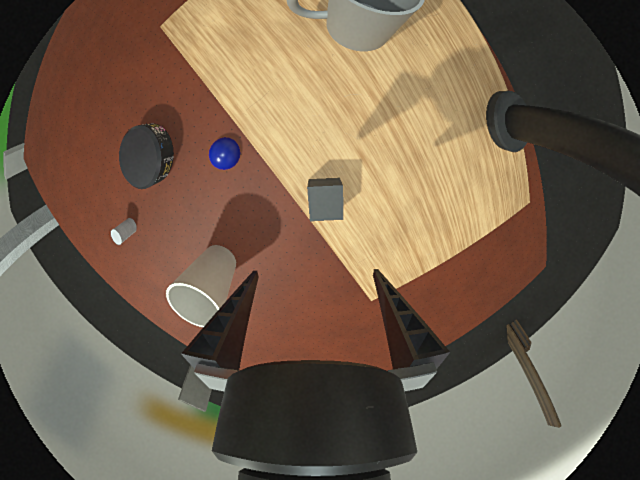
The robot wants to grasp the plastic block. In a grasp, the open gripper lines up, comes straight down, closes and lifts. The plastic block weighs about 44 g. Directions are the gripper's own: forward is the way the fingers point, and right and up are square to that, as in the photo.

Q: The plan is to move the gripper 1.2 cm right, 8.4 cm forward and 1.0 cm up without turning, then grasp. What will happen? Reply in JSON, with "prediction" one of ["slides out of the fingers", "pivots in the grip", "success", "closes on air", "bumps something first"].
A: {"prediction": "closes on air"}
